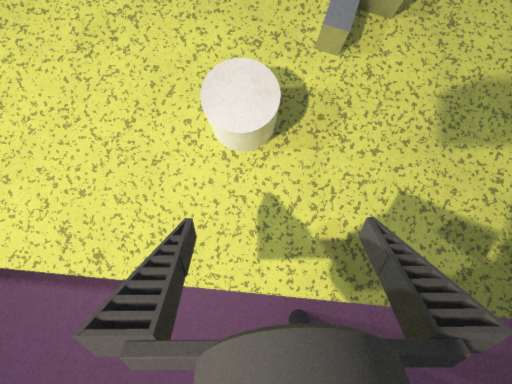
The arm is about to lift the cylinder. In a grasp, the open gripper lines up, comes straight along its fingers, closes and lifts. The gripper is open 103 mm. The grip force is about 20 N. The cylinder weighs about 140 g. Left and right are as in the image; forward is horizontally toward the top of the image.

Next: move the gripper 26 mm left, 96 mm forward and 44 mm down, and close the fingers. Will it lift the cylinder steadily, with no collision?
Yes.
